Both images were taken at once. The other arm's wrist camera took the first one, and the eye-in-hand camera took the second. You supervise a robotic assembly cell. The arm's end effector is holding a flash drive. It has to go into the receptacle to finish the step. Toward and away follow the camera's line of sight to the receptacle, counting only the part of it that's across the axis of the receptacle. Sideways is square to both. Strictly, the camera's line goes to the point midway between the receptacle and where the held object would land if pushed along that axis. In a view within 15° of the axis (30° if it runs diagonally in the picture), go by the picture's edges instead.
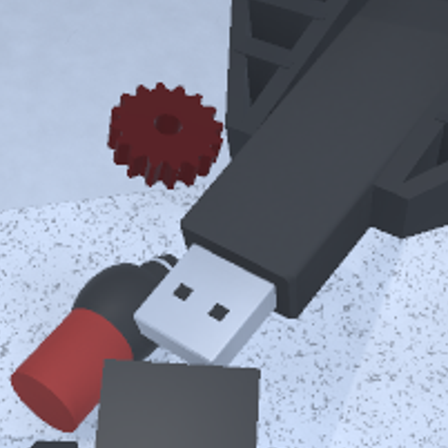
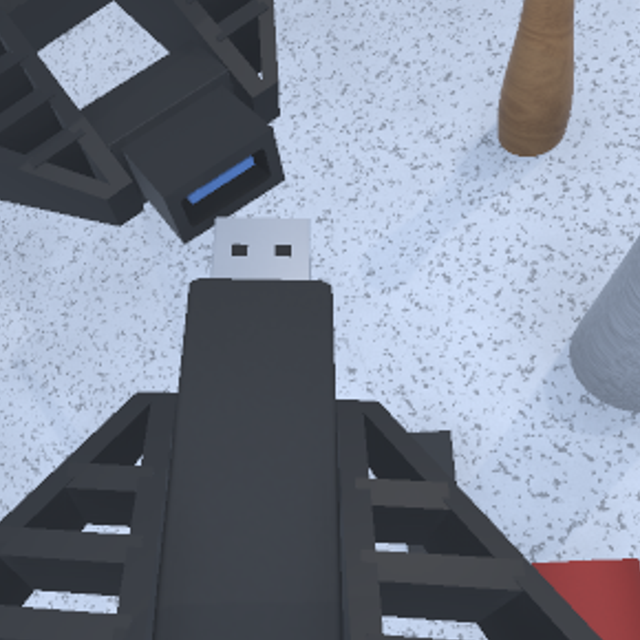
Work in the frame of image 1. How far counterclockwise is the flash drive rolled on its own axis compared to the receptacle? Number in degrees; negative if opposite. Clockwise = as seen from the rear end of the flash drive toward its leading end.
-14

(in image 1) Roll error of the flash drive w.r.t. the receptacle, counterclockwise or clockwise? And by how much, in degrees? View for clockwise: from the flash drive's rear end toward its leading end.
Clockwise, 14 deg

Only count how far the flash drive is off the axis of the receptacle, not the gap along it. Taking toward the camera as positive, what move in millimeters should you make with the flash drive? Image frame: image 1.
5 mm

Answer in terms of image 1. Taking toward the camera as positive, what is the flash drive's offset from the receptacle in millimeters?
-5 mm

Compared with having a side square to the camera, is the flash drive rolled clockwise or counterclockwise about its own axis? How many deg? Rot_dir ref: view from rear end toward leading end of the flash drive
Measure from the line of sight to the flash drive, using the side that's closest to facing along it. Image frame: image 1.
Clockwise, 26 deg

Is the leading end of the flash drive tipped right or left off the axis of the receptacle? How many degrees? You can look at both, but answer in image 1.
Left, 34 deg

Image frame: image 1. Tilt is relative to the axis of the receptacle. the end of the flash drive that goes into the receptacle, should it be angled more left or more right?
right

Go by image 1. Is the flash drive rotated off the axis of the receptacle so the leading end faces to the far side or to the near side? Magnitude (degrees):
Far side, 1 deg
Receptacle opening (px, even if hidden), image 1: (180, 376)
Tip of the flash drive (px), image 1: (173, 347)
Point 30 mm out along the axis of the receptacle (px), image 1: (199, 139)
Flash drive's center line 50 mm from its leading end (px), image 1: (417, 52)
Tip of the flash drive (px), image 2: (262, 228)
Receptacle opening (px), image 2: (227, 188)
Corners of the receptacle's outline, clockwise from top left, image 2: (179, 200), (263, 147), (271, 177), (191, 228)
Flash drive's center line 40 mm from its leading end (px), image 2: (250, 527)
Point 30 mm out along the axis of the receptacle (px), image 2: (370, 335)
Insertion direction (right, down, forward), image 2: [-0.45, -0.66, 0.60]
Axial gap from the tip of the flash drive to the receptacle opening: 5 mm
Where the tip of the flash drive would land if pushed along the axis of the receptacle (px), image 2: (242, 208)
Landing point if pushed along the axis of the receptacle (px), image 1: (170, 387)

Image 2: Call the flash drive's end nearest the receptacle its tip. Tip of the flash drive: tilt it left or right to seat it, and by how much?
Left by 32°

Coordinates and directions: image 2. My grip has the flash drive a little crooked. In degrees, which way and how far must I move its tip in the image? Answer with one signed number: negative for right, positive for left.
32°
